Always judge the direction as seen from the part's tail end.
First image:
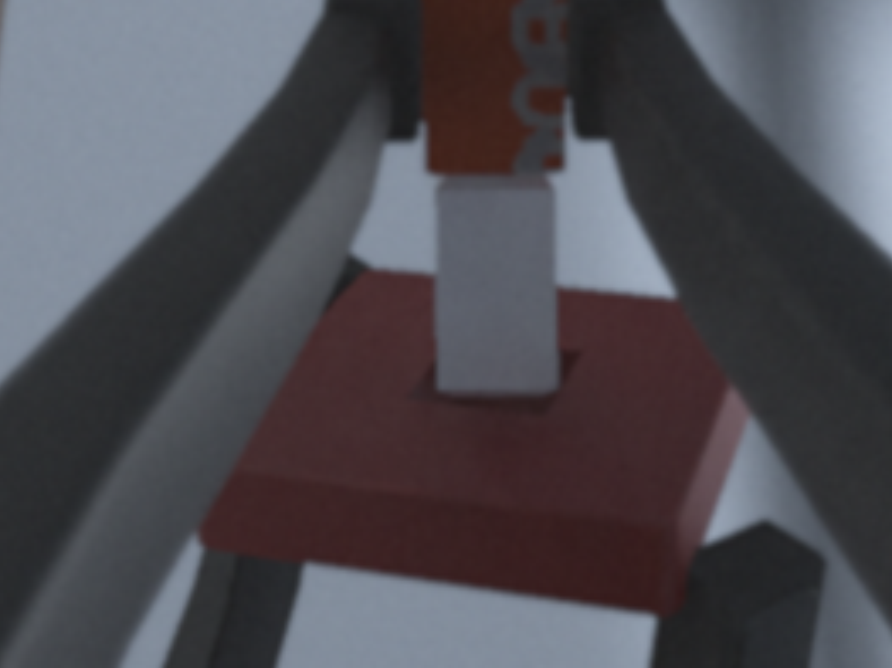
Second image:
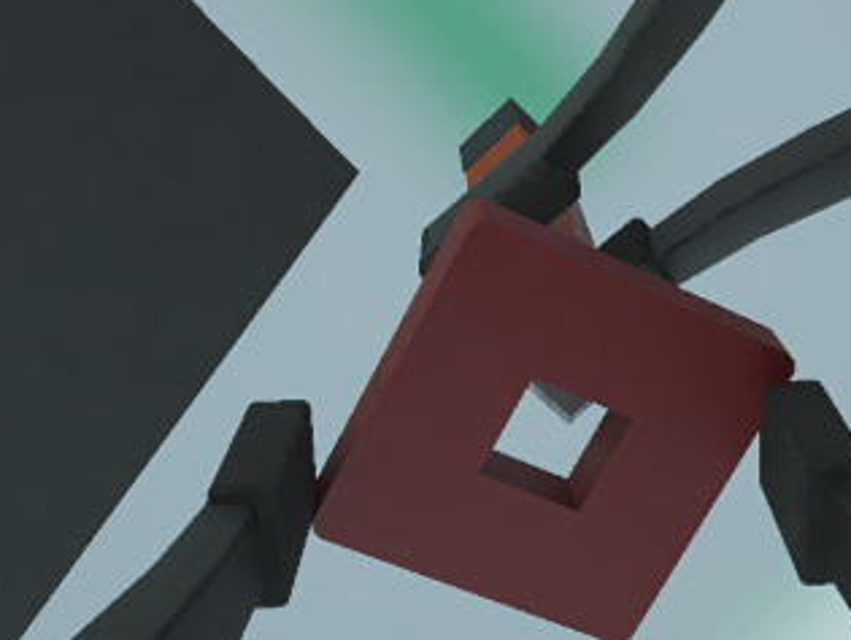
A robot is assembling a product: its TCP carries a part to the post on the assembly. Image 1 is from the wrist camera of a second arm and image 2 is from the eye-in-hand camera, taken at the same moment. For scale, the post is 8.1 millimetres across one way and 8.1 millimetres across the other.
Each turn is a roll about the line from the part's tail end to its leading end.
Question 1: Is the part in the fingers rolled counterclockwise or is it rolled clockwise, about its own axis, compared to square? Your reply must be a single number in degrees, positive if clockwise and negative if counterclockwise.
30
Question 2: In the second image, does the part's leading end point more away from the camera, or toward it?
Away
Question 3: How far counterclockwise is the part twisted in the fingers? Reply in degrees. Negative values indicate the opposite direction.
-30
